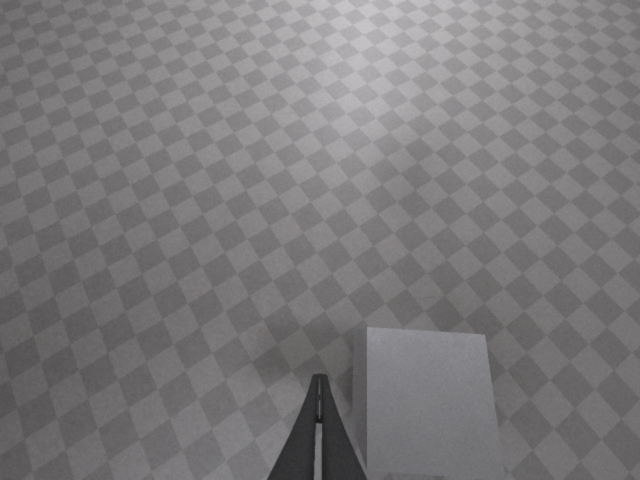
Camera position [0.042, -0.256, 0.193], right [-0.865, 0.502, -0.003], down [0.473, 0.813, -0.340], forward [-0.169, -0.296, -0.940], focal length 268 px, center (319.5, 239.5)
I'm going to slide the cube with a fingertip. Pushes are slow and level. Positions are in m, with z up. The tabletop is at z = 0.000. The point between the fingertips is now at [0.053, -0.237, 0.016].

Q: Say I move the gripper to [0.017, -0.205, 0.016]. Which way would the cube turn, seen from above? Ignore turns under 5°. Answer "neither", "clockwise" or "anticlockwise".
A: anticlockwise

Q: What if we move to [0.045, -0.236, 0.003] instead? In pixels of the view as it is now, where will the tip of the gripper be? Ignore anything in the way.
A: [332, 368]

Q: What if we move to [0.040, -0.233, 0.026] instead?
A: [343, 372]

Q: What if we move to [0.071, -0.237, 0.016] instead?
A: [293, 393]

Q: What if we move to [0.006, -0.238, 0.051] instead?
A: [400, 331]

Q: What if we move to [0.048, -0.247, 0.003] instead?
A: [318, 353]
